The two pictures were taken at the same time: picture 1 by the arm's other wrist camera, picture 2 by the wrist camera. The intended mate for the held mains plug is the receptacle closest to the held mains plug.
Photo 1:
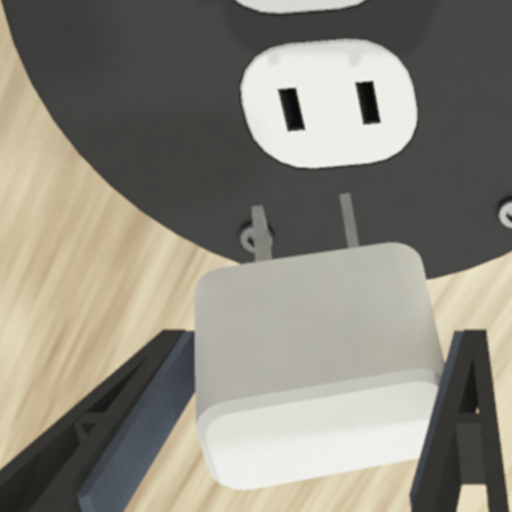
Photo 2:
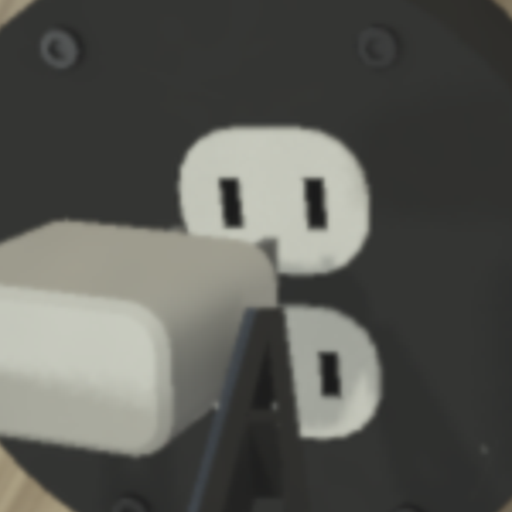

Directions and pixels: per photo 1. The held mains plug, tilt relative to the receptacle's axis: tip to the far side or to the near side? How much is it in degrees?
4 degrees to the near side
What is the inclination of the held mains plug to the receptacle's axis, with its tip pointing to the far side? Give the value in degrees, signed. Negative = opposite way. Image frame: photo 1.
-4
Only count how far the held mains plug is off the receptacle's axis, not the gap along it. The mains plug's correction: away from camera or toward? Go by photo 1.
Toward the camera.
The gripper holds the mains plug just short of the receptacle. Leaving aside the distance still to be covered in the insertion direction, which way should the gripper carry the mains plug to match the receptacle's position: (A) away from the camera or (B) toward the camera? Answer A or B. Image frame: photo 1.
B
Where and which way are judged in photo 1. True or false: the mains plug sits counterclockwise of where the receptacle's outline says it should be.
False.
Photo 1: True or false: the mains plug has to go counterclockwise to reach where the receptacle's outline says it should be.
True.
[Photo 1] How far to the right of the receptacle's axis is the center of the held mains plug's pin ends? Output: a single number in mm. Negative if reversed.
-1
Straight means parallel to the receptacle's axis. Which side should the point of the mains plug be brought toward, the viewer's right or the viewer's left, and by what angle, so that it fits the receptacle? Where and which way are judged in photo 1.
The viewer's right, 10°
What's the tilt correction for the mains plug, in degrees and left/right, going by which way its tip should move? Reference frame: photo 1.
10° right
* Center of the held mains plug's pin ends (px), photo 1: (304, 215)
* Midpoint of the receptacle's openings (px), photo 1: (330, 106)
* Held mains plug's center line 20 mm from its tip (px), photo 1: (315, 301)
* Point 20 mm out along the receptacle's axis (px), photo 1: (319, 162)
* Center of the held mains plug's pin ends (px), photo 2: (226, 255)
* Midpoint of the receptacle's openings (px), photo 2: (273, 203)
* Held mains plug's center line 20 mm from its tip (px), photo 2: (151, 298)
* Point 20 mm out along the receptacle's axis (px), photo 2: (235, 254)
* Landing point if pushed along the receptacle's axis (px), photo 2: (284, 180)
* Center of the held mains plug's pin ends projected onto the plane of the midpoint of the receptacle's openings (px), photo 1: (321, 126)
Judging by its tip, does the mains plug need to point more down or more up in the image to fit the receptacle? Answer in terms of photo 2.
up
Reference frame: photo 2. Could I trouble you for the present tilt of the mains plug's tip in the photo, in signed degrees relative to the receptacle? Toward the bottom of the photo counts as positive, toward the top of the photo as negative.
+7°
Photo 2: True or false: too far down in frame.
False
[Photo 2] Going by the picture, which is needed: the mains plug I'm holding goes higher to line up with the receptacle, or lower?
lower
